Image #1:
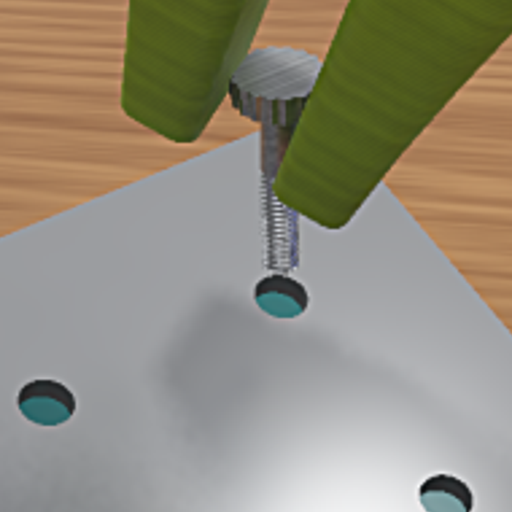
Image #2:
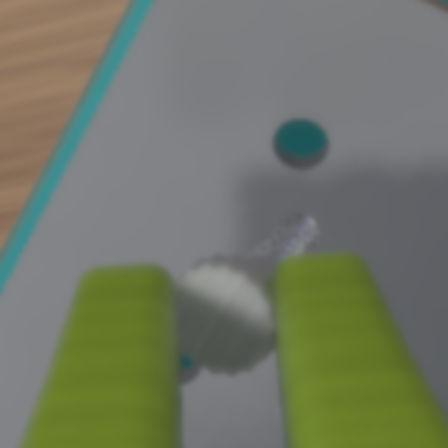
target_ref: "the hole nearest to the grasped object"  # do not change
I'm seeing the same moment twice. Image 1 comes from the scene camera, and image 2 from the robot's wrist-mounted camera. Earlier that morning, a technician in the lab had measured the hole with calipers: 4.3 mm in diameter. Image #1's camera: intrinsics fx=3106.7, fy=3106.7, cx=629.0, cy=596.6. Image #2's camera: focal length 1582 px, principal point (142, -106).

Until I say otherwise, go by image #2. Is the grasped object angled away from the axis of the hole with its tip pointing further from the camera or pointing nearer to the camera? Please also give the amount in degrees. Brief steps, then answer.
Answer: Tip at (299, 232)
10 mm back along its center line: (255, 281)
If it were straight, that would be at (295, 306)
The difference has a component of 18.1 px nearer to the camera
At about 13.31 px/mm, that's 18.1 / 13.31 = 1.4 mm
Its back end leans asin(1.4 / 10) = 8° that way, so its tip points further from the camera
So: 8 degrees further
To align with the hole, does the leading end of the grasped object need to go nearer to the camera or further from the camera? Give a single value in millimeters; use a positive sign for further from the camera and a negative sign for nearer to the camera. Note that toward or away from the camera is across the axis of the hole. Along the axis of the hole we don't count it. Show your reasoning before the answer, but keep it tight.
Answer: Image #2: tip at (299, 232), hole at (300, 144)
Image #1: tip at (280, 263), hole at (281, 296)
Let g be the gap along the axis, d the offset away from image #2's camera, and s the offset to the right in image #2
s ≈ 0.3 mm
In image #2 it looks 6.3 mm out along the axis: 0.43 g + 0.9 d = 6.3
In image #1 it looks 2.4 mm out along the axis: 0.64 g - 0.73 d - 0.24 s = 2.4
Solving: g = 7.7 mm, d = 3.3 mm
So: -3.3
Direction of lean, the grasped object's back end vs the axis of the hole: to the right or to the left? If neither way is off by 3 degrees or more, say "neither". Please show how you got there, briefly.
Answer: Tip at (299, 232)
10 mm back along its center line: (255, 281)
If it were straight, that would be at (295, 306)
The difference has a component of 41.4 px to the left
At about 15.13 px/mm, that's 41.4 / 15.13 = 2.7 mm
Its back end leans asin(2.7 / 10) = 16° that way, so its tip points to the right
So: Left
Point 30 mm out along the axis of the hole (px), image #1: (352, 38)
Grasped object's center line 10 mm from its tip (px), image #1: (279, 154)
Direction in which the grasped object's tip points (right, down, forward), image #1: [-0.07, 0.74, 0.67]
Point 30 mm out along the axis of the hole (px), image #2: (287, 368)
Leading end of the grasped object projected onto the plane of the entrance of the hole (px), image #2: (302, 183)
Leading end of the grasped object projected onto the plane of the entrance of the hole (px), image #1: (263, 324)
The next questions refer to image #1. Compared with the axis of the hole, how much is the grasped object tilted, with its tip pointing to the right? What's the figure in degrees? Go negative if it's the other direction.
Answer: 13
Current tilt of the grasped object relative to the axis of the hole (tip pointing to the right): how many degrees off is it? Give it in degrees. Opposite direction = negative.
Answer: 13
